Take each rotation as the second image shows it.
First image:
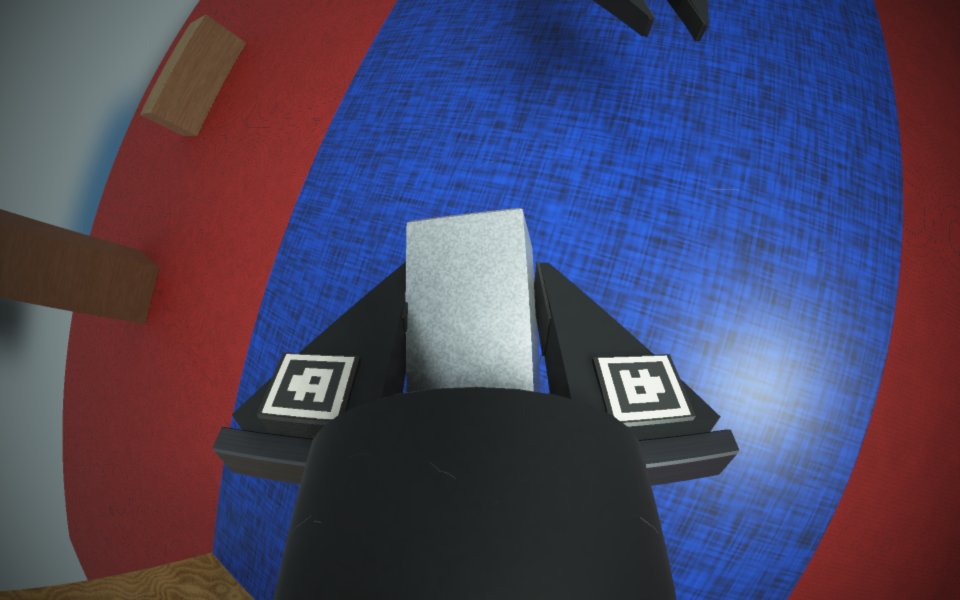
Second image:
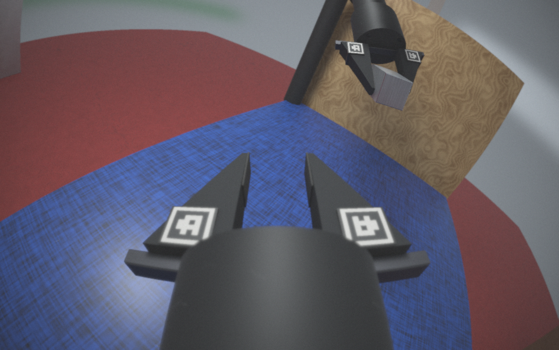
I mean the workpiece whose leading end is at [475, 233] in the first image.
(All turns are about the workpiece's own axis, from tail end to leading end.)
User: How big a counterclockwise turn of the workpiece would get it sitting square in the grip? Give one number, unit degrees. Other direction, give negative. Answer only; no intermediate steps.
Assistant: 12
